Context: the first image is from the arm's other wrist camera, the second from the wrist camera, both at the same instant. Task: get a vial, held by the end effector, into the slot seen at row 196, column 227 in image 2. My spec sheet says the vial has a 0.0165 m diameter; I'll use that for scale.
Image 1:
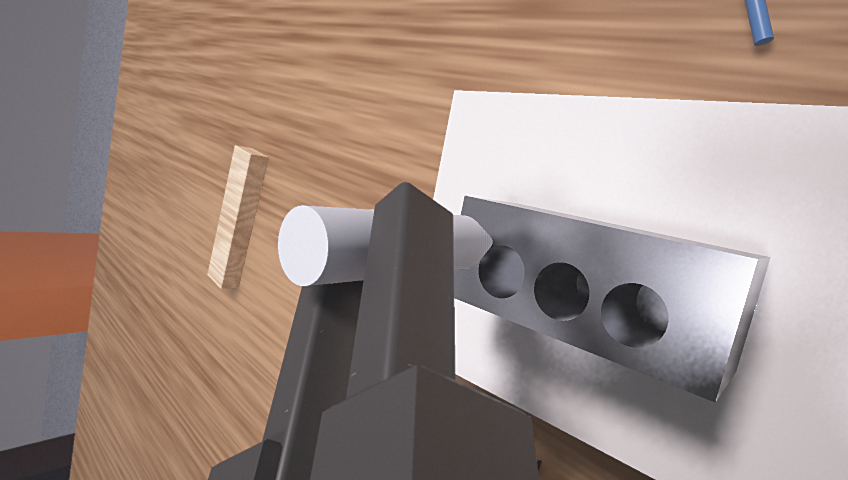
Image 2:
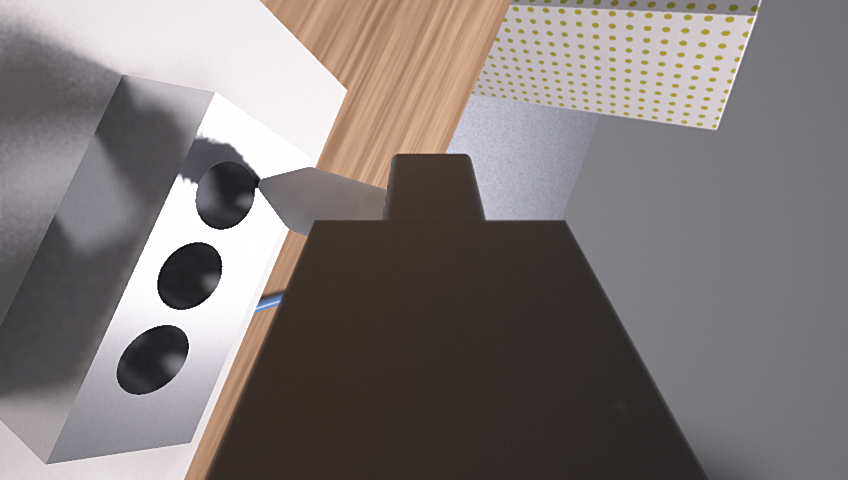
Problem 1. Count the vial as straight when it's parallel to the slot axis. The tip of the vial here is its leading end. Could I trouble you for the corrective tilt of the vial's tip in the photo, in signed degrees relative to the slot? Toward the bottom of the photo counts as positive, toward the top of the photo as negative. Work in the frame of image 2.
+2°
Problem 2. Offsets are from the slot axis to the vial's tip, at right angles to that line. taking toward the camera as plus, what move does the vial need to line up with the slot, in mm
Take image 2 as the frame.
+9 mm
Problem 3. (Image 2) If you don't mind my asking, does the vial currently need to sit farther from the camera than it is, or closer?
closer
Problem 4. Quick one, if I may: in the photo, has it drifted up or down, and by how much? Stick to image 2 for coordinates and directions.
Up, 6 mm
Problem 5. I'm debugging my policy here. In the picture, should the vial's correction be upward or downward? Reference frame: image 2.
Downward
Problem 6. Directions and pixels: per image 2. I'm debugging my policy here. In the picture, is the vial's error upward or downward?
Upward
